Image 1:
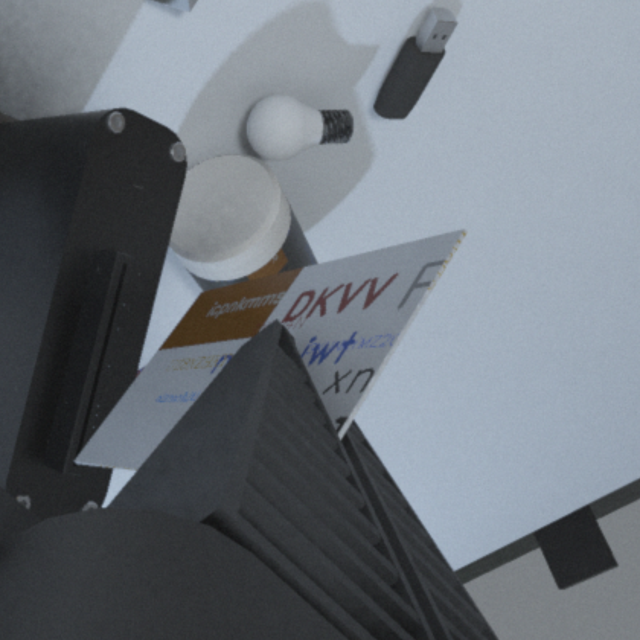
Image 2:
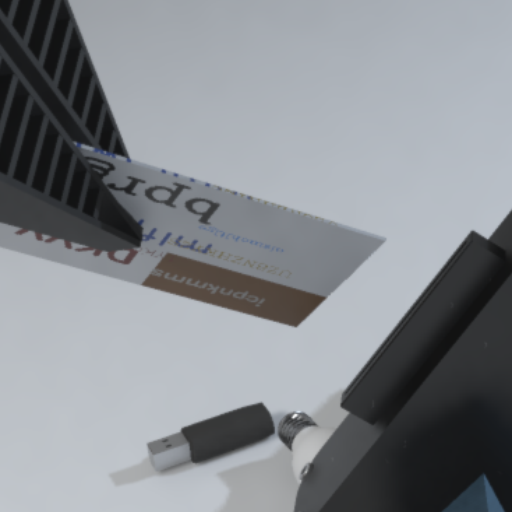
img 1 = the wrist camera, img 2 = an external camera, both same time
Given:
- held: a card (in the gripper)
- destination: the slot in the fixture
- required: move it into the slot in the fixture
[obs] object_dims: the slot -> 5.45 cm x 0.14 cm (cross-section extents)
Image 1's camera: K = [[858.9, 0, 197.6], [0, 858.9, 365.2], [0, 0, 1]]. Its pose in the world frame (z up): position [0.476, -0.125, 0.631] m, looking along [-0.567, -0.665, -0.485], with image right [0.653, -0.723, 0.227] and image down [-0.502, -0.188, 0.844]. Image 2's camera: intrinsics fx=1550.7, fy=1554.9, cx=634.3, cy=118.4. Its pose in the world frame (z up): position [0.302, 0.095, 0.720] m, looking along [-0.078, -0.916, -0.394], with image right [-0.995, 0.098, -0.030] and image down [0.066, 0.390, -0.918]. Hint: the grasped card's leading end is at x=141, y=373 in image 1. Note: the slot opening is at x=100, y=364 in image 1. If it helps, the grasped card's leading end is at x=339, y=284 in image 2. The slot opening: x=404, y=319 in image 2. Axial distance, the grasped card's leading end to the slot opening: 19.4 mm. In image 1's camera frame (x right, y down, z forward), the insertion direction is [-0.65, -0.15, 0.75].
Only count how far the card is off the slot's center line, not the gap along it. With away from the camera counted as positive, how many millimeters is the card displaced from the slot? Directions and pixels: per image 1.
-1.3 mm
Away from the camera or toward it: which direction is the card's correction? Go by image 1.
Away from the camera.
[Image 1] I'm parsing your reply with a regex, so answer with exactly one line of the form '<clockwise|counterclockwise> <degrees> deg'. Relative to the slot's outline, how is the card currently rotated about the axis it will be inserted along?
clockwise 30 deg
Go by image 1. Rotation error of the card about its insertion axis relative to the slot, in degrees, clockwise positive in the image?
+30
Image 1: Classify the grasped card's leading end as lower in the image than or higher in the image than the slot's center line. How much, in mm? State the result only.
0.4 mm higher
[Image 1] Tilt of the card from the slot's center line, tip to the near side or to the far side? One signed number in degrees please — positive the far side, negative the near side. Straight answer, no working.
12
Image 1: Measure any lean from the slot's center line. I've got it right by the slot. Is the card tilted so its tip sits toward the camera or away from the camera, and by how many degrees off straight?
Tip away from the camera, 12°
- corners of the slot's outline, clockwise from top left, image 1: x=122, y=266, x=126, y=267, x=78, y=463, x=73, y=462
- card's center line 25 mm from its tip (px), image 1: x=194, y=368
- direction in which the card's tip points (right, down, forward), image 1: [-0.51, 0.05, 0.86]
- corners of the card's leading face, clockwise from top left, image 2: x=299, y=322, x=384, y=240, x=383, y=243, x=299, y=325
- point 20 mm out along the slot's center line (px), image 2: x=339, y=279
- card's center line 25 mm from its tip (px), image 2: x=245, y=257
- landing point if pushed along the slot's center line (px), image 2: x=403, y=322
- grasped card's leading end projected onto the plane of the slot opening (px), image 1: x=96, y=362
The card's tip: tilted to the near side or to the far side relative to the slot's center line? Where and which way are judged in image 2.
far side
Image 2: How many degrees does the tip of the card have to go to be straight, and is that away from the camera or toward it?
7°, toward the camera
